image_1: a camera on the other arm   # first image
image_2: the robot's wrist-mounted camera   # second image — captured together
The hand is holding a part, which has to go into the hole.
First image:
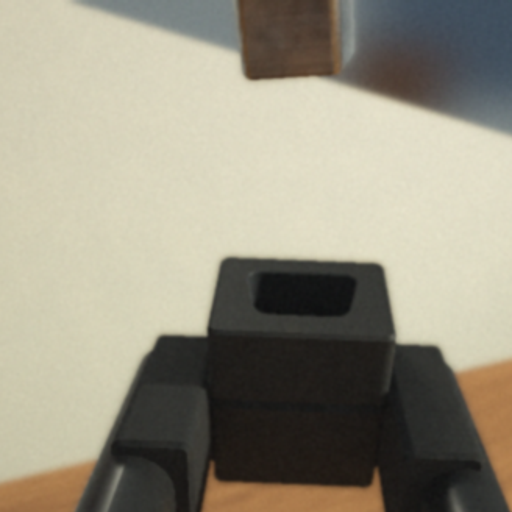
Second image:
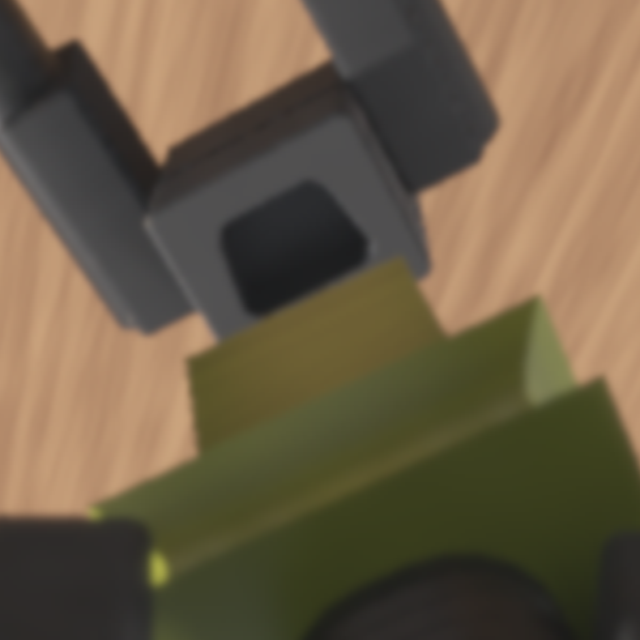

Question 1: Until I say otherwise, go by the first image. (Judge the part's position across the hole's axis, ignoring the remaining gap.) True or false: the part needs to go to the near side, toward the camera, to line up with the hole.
True
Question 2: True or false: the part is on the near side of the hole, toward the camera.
False
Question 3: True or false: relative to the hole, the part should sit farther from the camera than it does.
False
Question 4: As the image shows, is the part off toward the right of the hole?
No
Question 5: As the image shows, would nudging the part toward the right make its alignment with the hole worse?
No
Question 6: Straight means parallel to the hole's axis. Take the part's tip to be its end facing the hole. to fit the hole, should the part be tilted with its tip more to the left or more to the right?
left
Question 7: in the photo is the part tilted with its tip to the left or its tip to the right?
right
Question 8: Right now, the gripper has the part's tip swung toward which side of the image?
Right
